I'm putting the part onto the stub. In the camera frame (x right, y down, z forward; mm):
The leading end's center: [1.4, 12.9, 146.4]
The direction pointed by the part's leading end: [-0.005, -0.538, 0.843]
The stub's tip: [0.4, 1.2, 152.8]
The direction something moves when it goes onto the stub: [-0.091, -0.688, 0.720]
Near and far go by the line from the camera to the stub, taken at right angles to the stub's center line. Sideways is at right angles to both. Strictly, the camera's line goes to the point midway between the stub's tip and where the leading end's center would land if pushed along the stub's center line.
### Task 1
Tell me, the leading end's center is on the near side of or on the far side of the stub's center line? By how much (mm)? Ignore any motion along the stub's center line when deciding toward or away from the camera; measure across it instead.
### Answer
4.0 mm to the far side
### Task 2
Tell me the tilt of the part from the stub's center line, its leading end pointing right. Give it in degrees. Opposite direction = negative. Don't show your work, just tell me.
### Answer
3.8
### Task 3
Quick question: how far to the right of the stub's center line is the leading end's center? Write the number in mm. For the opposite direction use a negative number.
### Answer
-0.5
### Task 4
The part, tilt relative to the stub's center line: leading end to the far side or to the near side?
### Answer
Far side
